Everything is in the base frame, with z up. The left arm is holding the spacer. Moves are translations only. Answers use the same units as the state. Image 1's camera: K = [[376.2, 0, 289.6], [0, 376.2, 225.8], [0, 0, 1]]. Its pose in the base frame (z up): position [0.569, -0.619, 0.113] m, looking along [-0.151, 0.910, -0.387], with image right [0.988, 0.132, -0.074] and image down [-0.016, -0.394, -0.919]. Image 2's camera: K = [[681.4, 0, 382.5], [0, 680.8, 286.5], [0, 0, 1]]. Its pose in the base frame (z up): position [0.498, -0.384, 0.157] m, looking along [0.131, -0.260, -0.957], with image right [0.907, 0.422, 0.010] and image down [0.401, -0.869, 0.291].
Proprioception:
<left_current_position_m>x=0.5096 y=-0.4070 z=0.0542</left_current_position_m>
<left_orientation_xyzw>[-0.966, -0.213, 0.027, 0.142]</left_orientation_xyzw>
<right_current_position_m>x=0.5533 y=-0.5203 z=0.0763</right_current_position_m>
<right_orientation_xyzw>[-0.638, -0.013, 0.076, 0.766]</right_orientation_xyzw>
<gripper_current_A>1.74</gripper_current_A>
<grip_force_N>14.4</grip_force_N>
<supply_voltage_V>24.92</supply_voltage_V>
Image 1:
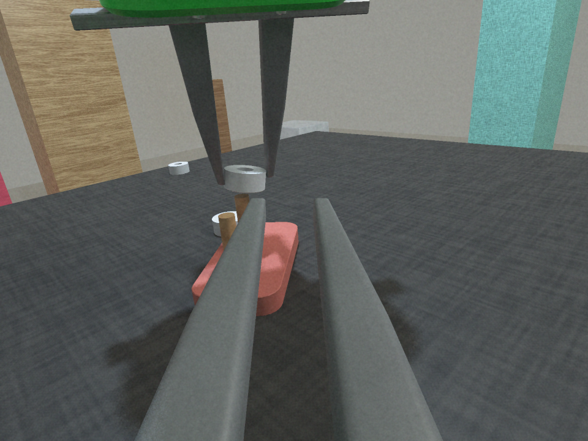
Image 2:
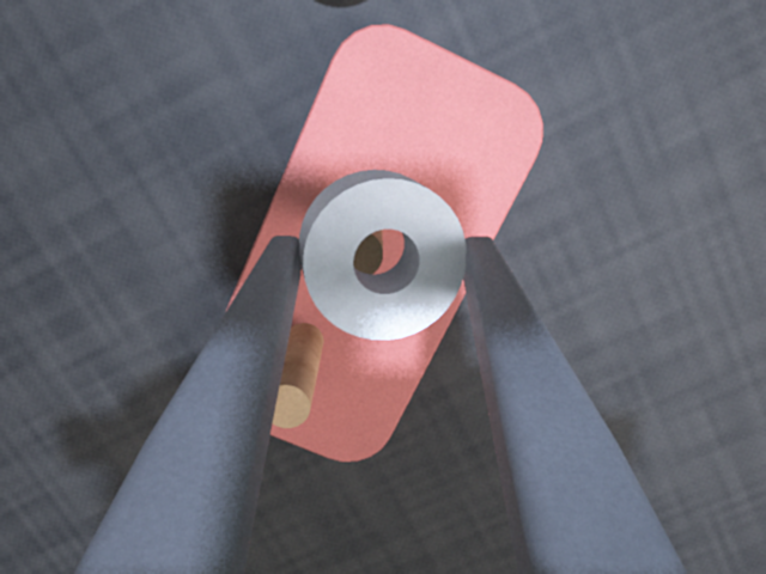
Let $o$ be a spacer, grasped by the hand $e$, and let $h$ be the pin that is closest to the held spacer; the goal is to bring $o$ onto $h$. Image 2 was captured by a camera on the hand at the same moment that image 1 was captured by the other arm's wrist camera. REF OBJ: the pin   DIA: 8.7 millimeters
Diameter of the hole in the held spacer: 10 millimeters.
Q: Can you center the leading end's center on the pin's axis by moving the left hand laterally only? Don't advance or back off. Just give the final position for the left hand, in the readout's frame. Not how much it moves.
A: x=0.5082 y=-0.4105 z=0.0542
